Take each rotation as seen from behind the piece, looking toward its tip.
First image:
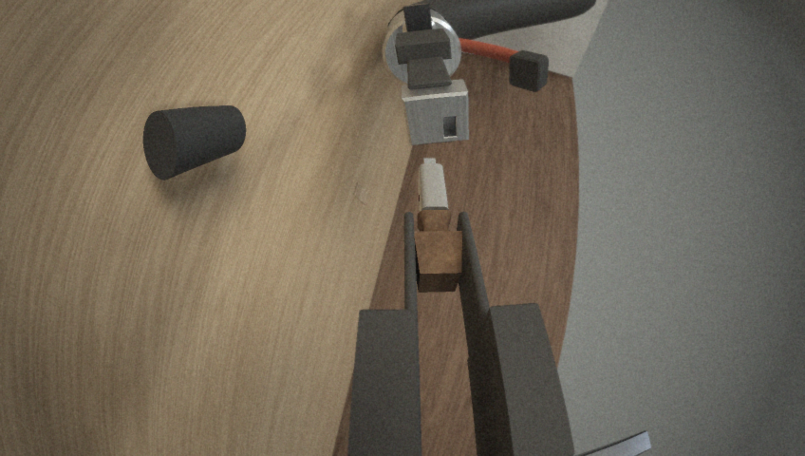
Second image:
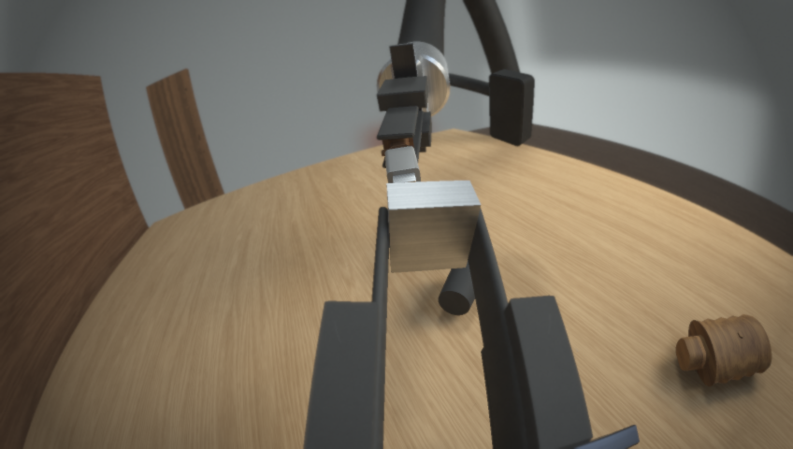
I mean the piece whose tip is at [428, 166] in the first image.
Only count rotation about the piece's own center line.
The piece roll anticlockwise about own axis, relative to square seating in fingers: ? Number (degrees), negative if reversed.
0
